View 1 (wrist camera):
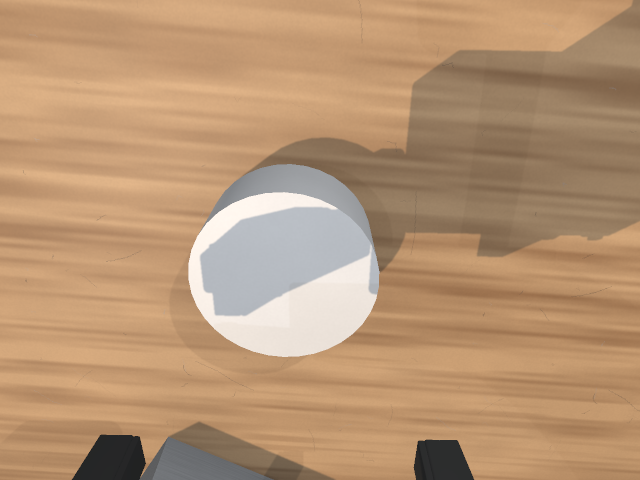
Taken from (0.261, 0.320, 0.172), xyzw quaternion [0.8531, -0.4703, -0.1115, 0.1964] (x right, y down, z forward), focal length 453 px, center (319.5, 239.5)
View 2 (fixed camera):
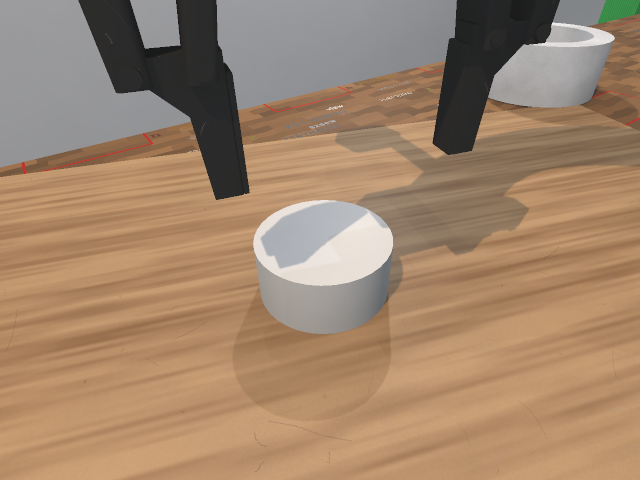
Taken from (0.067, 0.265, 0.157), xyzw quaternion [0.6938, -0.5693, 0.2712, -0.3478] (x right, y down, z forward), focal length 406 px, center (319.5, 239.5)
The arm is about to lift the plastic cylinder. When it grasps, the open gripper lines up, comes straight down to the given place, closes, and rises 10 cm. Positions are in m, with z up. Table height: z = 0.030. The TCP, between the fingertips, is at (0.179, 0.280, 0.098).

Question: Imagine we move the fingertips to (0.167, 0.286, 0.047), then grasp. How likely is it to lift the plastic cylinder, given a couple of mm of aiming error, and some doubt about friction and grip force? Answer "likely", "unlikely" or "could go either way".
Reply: unlikely
